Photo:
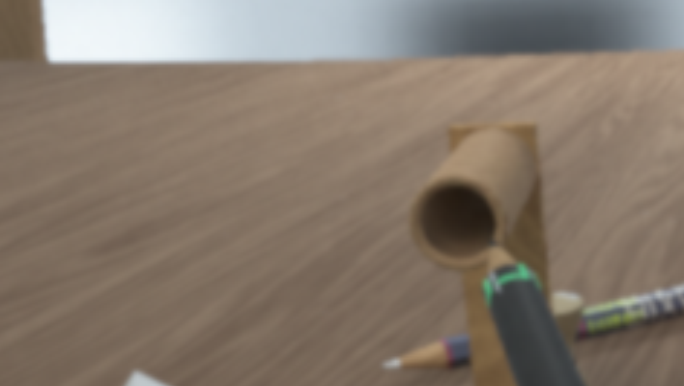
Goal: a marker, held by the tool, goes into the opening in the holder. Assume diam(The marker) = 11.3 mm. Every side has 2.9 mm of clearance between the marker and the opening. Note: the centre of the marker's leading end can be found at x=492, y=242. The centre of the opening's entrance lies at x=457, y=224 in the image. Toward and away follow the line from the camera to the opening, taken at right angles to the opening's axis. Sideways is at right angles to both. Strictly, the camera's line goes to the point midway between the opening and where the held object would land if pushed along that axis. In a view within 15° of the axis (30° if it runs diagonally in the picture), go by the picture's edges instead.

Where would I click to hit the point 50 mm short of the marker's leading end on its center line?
x=537, y=355

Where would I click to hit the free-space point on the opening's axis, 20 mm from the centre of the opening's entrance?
x=440, y=250

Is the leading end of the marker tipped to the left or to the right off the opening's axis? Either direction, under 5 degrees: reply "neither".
left

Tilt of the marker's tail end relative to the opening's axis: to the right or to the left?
right
